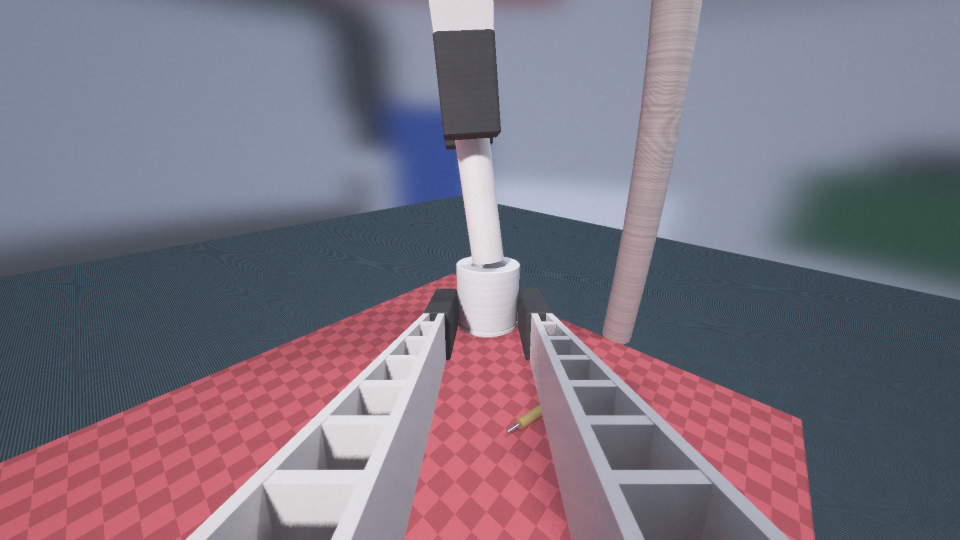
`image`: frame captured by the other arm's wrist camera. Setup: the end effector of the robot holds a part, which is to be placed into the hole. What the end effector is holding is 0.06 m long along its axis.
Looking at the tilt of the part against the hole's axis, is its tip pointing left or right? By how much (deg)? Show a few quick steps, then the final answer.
Tip at [488, 260]
30 mm back along its center line: [477, 181]
If it were straight, that would be at [488, 181]
The difference has a component of 11.0 px left
At about 2.71 px/mm, that's 11.0 / 2.71 = 4.1 mm
Its back end leans asin(4.1 / 30) = 8° that way, so its tip points right
So: Right, 8°
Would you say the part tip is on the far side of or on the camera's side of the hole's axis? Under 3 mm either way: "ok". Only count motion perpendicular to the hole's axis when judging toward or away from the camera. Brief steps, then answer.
Tip at [488, 260], hole at [488, 263]
Gap along the axis ≈ 3.1 mm
Pushed straight in, it lands at [488, 267]
Its miss has a component of 4.6 px towards the camera
Scale that way ≈ 0.69 px/mm
Offset = 4.6 / 0.69 = 6.7 mm
So: Camera's side
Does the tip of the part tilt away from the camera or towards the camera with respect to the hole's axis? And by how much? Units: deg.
Towards, 2°
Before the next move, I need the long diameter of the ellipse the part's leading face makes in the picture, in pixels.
31 px
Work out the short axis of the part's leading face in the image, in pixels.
7 px
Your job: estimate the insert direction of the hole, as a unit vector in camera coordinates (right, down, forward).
[-0.01, 0.95, 0.30]
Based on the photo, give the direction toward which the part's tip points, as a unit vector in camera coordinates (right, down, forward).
[0.13, 0.96, 0.26]
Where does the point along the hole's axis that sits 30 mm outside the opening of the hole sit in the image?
[488, 188]
